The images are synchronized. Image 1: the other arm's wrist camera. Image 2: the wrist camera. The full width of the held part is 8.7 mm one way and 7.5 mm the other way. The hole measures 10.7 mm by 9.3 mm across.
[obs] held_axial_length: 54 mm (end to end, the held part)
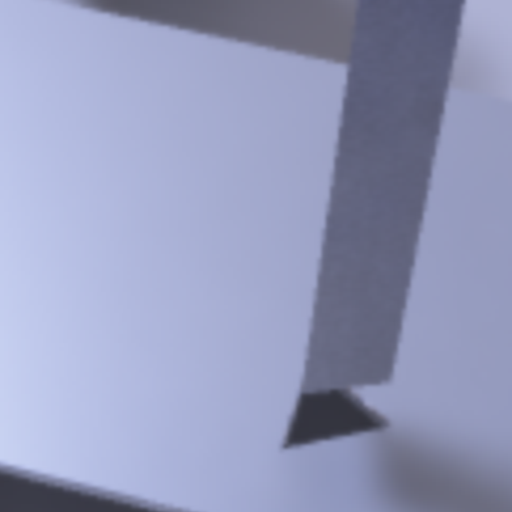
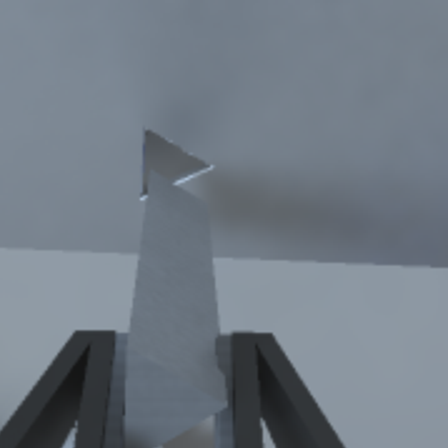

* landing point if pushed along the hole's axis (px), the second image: x=170, y=170
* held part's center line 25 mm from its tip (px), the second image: x=165, y=269
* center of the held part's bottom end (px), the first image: x=337, y=371
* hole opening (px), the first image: x=328, y=409
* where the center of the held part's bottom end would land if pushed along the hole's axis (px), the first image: x=332, y=417
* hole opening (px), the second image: x=166, y=165
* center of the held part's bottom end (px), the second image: x=168, y=202
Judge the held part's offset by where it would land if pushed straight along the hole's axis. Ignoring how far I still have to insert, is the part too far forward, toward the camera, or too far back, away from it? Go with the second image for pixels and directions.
It's too far back.
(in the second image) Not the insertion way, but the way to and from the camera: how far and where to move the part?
0.8 mm closer to the camera
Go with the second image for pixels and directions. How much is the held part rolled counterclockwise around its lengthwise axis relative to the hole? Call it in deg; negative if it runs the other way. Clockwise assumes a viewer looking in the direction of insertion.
+2.0
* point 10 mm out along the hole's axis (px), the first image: x=334, y=349
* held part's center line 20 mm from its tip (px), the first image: x=368, y=181
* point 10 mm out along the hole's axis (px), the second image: x=163, y=206
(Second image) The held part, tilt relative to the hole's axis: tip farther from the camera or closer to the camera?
farther
